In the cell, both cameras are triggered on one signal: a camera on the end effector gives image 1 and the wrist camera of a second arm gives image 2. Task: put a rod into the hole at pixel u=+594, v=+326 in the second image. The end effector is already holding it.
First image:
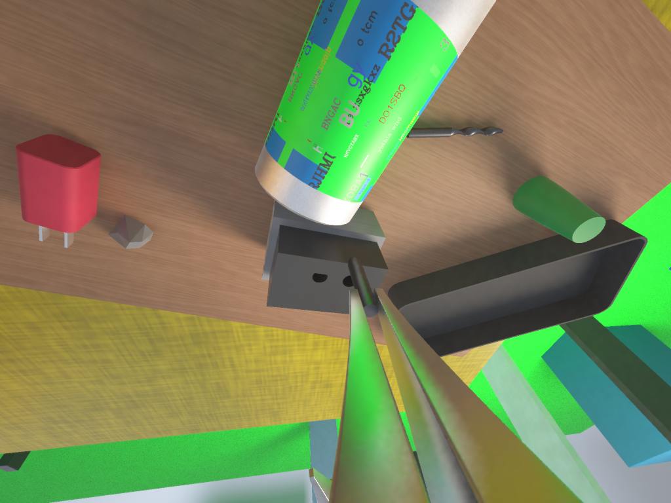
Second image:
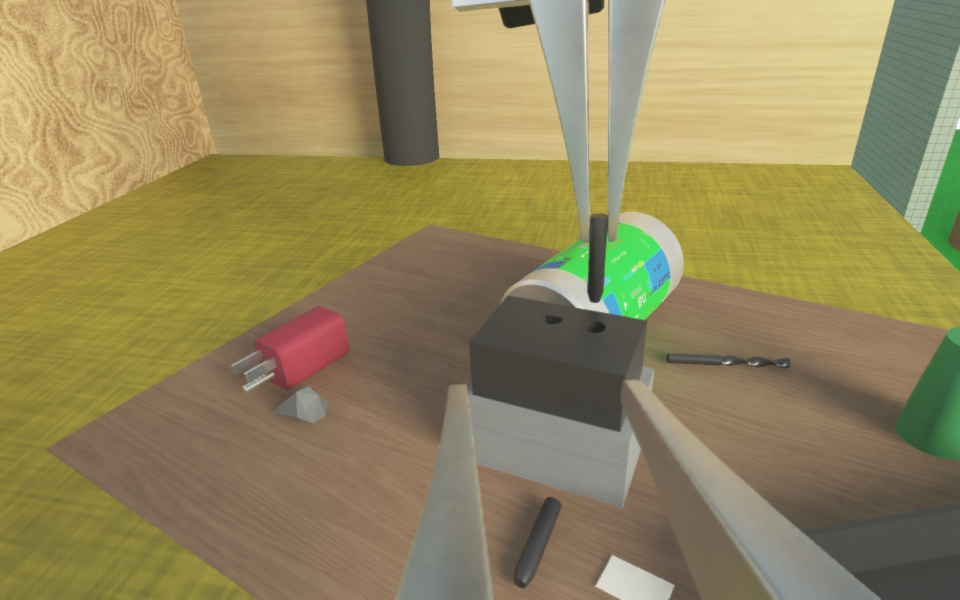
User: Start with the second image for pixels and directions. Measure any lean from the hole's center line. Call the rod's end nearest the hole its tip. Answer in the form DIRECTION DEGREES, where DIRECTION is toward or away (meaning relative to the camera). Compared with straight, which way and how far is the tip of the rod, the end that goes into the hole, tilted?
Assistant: toward 6
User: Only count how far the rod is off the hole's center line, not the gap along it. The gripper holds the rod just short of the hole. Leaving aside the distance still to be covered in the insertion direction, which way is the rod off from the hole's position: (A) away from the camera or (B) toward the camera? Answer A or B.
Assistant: A
